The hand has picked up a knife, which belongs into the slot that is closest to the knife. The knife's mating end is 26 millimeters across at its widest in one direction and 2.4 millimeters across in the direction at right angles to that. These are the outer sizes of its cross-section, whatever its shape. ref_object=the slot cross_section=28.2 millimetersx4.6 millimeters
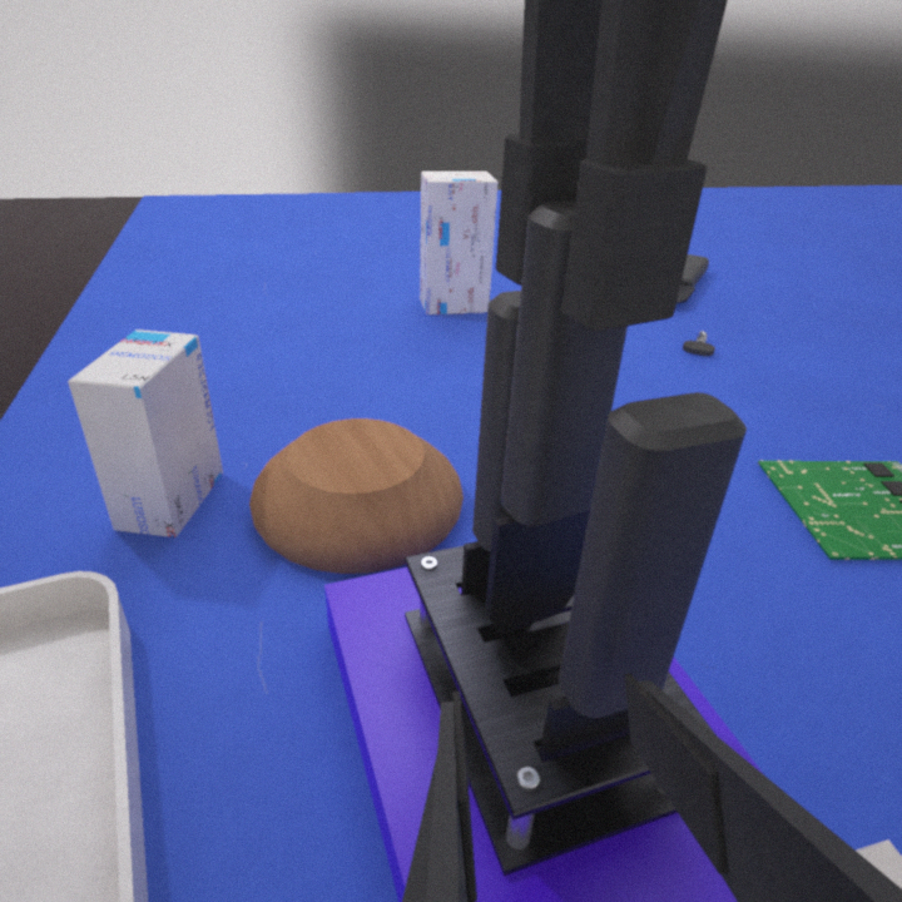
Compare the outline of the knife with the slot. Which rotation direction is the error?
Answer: Counterclockwise
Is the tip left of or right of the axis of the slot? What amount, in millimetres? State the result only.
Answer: left, 0.7 mm
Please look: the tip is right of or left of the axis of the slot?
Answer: left
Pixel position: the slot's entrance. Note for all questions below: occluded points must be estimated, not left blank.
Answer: (533, 622)
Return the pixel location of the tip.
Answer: (530, 622)
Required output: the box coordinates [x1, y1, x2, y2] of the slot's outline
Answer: [478, 603, 586, 642]
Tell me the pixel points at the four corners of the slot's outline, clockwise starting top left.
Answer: (478, 628), (578, 603), (586, 616), (484, 642)
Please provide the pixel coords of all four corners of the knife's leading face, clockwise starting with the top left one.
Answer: (498, 631), (557, 610), (560, 613), (501, 635)
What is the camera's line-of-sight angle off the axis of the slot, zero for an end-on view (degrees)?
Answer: 43°
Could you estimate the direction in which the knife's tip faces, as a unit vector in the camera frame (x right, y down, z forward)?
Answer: [-0.04, 0.84, 0.55]
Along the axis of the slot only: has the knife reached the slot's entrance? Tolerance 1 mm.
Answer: yes
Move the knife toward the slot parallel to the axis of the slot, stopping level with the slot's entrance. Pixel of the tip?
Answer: (530, 622)
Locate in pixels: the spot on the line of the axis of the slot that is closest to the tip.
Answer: (533, 621)
